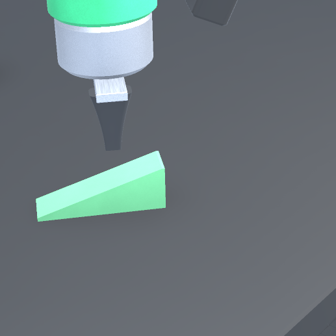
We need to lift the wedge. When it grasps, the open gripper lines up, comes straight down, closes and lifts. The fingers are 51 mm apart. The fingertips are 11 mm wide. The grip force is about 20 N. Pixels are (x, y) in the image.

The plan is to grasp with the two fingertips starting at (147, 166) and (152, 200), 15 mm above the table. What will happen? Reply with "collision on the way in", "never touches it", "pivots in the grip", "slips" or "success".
success
